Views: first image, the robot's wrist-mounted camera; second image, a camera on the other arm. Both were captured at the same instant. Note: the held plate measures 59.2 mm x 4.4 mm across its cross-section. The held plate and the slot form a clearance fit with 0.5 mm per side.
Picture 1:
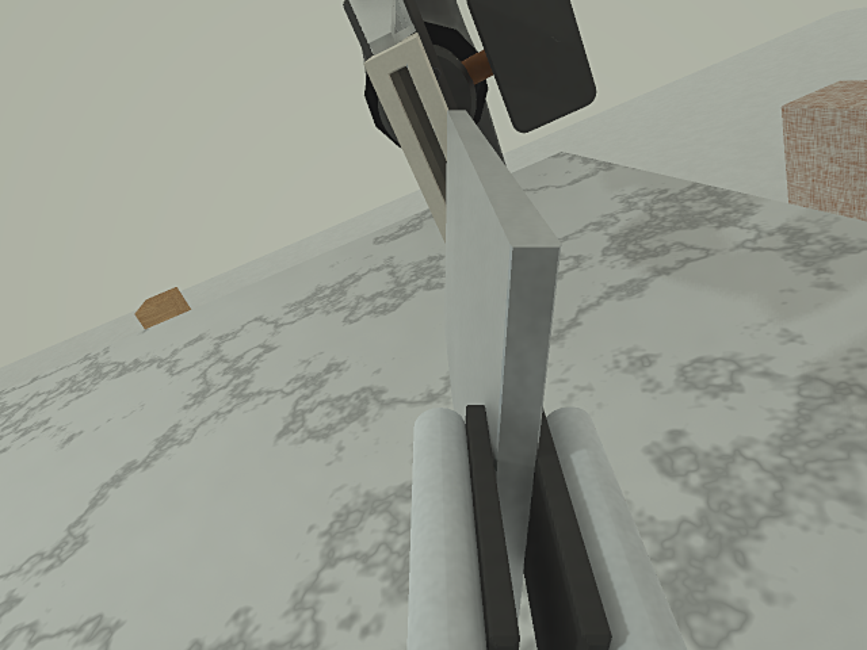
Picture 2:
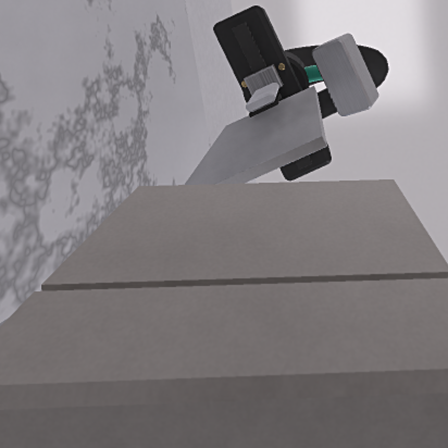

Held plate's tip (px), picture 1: (454, 231)
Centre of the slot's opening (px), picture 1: (441, 171)
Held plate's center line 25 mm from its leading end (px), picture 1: (461, 266)
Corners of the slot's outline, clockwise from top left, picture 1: (389, 74), (406, 65), (486, 254), (470, 261)
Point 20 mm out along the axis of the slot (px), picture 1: (443, 190)
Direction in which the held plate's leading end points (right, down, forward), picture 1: [-0.04, -0.46, 0.89]
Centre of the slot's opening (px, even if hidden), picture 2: (267, 210)
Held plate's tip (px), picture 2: (248, 175)
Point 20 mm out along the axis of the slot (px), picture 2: (272, 180)
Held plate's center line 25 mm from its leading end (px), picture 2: (257, 149)
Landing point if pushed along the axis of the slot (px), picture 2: (235, 214)
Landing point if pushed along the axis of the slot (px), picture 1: (449, 200)

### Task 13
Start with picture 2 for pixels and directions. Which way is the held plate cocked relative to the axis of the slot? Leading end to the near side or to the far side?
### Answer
Far side

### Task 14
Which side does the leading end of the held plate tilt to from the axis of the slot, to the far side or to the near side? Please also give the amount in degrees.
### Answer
Far side, 2°

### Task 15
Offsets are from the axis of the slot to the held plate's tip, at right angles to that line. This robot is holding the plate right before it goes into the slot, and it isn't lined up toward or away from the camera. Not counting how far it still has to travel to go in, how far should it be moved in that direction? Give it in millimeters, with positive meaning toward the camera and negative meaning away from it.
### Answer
+3.4 mm

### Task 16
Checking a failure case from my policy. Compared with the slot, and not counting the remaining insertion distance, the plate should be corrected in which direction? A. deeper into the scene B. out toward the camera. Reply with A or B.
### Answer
B

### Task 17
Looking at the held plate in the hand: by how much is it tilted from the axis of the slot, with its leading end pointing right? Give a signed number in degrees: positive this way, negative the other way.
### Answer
-1

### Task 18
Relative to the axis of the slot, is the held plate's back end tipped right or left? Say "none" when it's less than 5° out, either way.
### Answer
none

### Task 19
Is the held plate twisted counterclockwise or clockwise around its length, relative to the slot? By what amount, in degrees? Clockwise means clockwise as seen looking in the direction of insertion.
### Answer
Clockwise, 24°

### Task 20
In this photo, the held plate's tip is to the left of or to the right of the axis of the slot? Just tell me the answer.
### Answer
Left

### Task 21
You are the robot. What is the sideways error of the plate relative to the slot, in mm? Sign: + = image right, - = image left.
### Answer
-8.3 mm

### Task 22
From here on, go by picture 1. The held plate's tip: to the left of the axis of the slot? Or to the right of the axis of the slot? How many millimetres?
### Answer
Right, 1.2 mm

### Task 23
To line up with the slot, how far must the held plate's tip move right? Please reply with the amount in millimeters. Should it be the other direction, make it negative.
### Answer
-1.2
